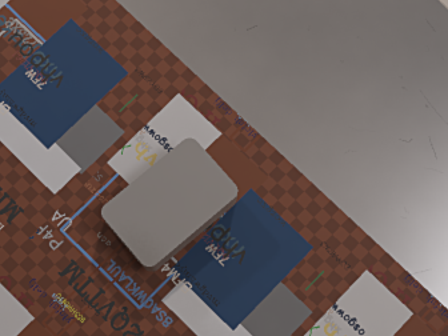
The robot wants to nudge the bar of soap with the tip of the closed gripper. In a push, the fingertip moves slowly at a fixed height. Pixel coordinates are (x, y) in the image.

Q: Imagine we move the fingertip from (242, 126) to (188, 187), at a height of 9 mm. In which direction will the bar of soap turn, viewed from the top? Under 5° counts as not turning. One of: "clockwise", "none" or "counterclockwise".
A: none
